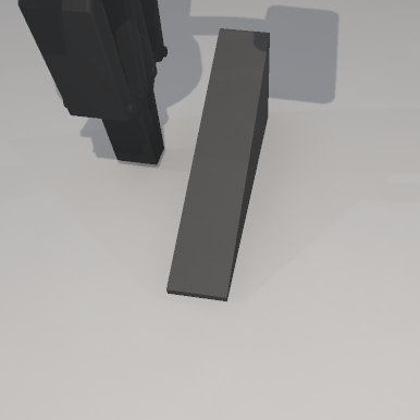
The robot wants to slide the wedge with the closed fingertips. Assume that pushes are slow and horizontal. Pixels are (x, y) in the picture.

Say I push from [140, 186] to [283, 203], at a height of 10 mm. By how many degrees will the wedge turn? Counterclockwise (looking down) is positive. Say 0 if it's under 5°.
49
